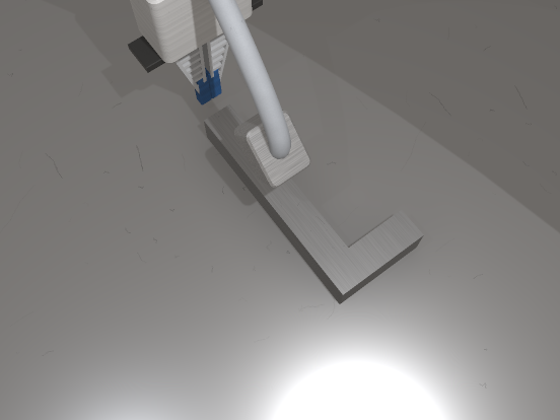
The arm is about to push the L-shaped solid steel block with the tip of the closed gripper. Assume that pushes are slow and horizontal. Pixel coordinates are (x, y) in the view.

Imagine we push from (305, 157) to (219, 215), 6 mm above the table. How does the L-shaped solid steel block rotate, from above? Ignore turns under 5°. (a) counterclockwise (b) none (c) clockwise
a
